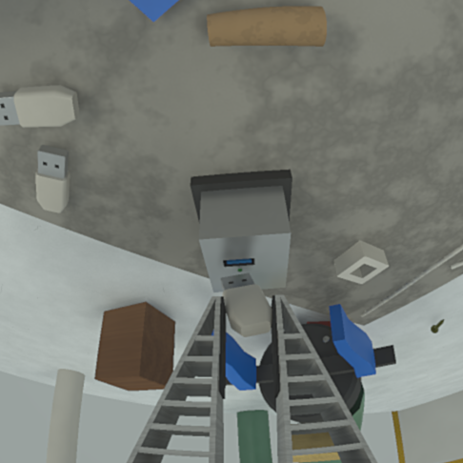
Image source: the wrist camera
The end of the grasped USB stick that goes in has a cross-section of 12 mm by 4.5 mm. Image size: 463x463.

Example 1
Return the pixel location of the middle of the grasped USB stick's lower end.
(235,279)

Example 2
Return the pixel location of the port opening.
(239,262)

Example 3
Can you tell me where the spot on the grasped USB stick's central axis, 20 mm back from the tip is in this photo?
(246,305)

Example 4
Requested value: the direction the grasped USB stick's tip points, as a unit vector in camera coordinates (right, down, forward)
[-0.20, -0.37, 0.91]

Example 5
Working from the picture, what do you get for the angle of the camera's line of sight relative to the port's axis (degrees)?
57°

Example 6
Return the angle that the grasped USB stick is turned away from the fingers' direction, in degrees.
34°

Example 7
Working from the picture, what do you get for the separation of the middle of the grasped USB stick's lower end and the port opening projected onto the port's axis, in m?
0.003 m

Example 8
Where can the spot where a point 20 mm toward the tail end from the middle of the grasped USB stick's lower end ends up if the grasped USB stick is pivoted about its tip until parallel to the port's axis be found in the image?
(237,325)

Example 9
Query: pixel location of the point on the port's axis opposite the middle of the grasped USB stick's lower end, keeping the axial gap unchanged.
(239,269)

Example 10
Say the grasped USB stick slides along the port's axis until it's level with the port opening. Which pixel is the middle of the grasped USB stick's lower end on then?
(235,273)

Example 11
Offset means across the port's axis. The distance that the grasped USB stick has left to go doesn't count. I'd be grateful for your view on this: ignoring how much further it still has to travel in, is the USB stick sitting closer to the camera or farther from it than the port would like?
farther

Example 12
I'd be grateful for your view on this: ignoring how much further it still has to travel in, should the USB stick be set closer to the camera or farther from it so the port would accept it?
closer

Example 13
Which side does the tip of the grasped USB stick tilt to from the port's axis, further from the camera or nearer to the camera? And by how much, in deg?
further, 31°

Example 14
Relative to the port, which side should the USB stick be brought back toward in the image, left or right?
Right

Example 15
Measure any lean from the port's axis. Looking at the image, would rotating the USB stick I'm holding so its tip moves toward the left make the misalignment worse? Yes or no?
Yes
